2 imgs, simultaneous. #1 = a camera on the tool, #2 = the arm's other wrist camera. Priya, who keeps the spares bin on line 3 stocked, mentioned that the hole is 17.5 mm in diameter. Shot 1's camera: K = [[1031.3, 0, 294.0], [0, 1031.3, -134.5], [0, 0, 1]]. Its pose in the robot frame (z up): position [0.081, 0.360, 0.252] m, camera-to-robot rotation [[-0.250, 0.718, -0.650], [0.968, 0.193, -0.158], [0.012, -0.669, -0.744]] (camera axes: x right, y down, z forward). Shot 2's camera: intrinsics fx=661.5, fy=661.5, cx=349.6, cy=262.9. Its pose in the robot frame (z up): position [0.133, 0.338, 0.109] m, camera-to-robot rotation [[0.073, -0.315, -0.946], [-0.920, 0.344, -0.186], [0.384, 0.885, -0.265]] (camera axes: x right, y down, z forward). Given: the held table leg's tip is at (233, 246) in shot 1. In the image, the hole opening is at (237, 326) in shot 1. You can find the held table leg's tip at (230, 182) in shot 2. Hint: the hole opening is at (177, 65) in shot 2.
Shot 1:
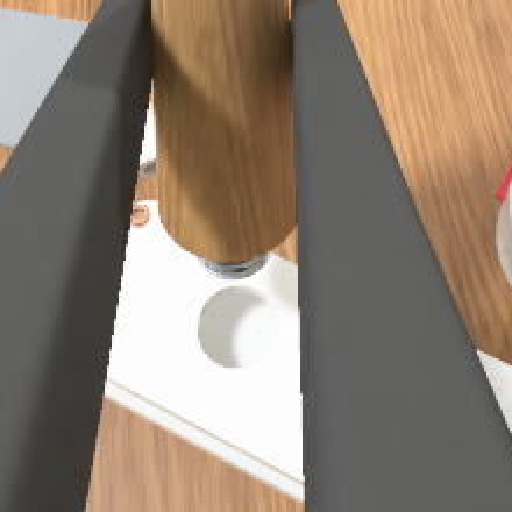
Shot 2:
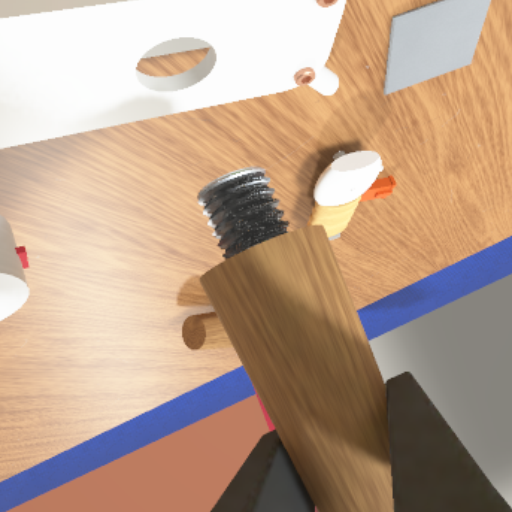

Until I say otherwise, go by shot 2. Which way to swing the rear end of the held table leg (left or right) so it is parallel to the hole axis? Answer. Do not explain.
Left
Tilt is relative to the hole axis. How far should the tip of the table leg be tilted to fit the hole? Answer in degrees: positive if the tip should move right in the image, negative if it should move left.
+3°
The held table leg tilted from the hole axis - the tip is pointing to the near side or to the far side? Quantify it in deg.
11 degrees to the near side
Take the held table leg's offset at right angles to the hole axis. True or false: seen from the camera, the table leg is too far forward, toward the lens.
False
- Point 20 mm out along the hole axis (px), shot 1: (234, 292)
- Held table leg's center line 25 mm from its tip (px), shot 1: (229, 168)
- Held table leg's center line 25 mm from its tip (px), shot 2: (278, 290)
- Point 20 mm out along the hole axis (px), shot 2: (207, 144)
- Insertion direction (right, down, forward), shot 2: [-0.38, -0.88, 0.26]
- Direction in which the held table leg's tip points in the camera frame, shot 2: [-0.42, -0.91, 0.07]
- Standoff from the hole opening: 26.4 mm
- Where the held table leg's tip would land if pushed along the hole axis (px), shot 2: (190, 80)
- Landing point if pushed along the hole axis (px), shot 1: (237, 293)
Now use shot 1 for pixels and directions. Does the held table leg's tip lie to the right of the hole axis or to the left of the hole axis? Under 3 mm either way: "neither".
neither
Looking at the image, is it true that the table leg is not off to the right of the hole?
No
